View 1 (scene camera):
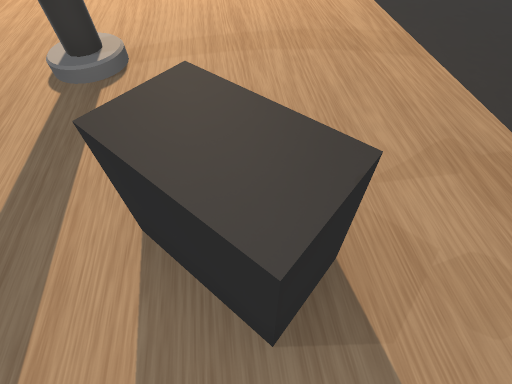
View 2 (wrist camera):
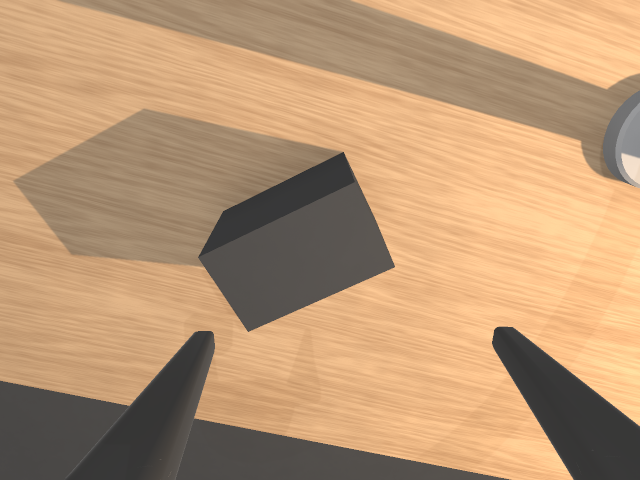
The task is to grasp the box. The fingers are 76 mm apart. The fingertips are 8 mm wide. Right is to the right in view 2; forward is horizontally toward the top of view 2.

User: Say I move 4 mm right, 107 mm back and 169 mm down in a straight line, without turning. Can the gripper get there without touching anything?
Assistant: Yes
